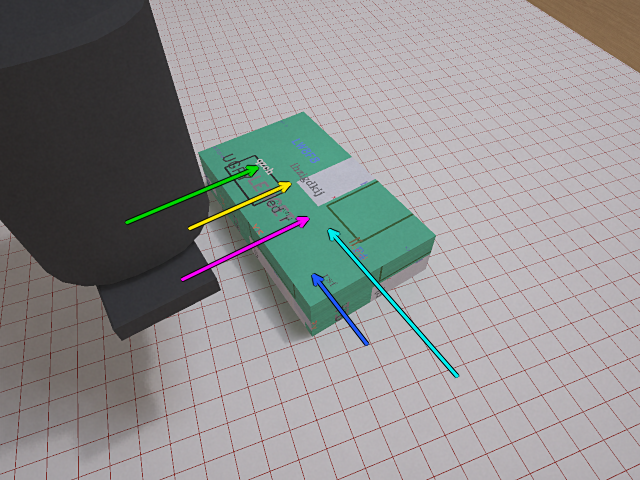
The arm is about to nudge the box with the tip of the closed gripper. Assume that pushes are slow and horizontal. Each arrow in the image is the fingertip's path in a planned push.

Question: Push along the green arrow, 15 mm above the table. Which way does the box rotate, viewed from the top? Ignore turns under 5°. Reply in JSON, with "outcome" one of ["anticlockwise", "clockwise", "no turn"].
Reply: {"outcome": "clockwise"}
